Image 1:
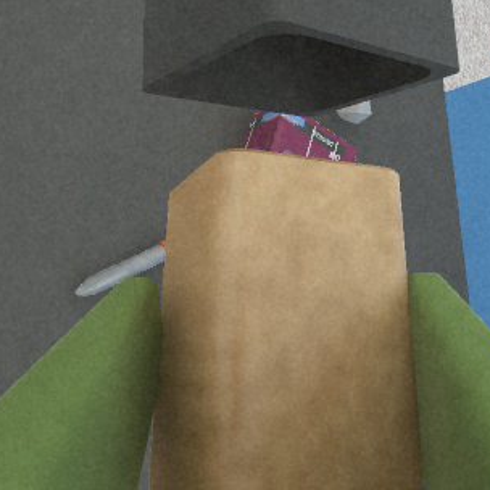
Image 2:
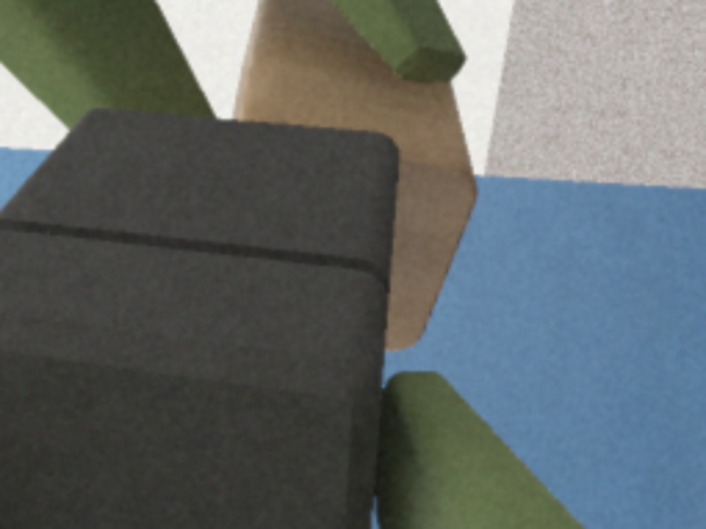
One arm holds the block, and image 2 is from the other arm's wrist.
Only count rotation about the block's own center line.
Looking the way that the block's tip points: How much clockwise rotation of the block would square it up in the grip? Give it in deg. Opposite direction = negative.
-27
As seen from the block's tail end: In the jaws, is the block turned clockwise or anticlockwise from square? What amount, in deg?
Clockwise, 27 degrees
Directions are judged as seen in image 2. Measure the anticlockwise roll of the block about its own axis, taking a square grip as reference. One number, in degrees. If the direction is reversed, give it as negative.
27
